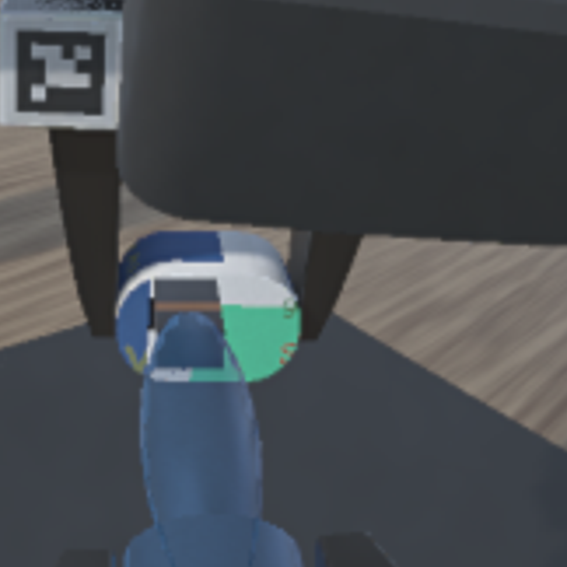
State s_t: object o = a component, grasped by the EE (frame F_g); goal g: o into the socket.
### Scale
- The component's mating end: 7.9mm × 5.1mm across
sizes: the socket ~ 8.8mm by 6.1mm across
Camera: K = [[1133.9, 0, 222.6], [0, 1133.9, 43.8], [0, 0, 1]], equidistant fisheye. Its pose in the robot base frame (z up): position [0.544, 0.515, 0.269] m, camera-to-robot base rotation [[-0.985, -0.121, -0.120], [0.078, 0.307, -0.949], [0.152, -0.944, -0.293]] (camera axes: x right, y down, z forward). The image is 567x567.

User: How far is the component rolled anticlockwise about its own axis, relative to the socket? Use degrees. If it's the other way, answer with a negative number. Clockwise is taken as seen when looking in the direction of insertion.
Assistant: 1
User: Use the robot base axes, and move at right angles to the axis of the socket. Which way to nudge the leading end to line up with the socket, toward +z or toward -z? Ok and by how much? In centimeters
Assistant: 1.85 cm -z
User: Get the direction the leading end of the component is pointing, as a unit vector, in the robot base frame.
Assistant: [-0.02, -1.00, -0.08]
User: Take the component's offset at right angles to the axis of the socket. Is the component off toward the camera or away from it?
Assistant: toward
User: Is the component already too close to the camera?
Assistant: Yes
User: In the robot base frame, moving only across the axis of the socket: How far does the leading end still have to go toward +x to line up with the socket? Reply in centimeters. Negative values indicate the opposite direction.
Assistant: -0.27
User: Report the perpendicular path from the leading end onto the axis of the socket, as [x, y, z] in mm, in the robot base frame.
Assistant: [-2.7, 0.7, -18.5]
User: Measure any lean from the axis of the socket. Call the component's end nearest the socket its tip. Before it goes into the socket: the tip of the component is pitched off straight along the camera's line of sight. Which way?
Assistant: Away from the lens
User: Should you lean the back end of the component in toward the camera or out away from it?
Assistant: away
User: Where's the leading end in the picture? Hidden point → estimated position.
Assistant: [185, 295]
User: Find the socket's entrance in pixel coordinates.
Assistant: [176, 314]
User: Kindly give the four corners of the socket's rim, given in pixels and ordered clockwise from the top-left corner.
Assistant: [149, 296], [205, 297], [203, 331], [147, 330]
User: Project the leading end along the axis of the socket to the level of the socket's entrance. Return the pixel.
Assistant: [175, 206]
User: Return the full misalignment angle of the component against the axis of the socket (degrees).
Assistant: 3
